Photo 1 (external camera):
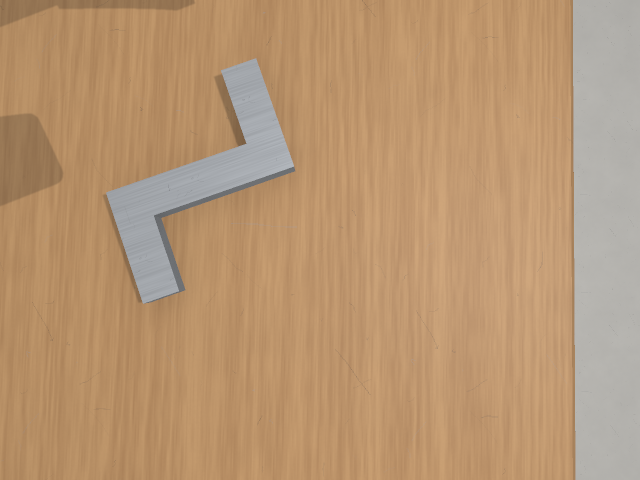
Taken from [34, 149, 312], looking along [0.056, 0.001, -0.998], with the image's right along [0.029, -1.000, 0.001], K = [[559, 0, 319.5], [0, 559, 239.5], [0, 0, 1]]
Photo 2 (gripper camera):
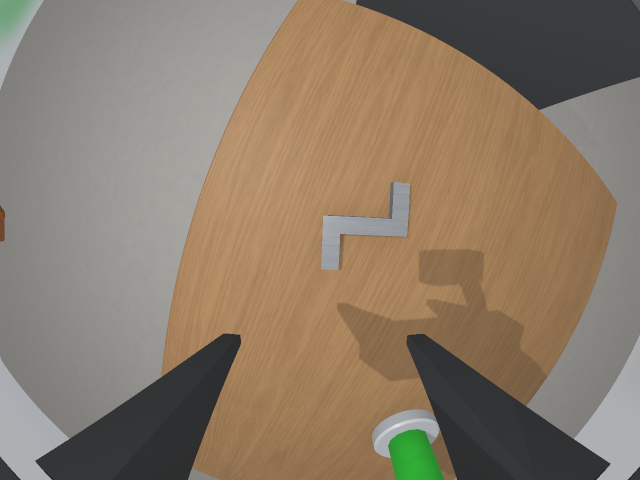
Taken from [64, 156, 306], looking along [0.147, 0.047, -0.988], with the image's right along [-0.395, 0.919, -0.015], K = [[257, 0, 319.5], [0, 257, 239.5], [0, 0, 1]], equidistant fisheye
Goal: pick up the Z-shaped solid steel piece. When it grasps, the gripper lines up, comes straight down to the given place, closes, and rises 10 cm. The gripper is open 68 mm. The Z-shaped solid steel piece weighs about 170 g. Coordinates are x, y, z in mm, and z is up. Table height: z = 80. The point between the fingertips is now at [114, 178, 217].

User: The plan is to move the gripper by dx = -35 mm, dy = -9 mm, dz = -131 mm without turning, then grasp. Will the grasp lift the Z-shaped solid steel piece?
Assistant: No

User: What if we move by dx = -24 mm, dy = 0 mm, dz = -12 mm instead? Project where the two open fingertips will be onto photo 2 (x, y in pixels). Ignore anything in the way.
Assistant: [265, 280] and [423, 279]

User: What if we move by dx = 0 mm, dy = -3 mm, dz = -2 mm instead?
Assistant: [235, 333] and [399, 334]

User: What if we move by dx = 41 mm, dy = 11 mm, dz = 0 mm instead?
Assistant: [241, 407] and [381, 410]

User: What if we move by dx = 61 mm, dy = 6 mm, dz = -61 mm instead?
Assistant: [250, 363] and [345, 366]
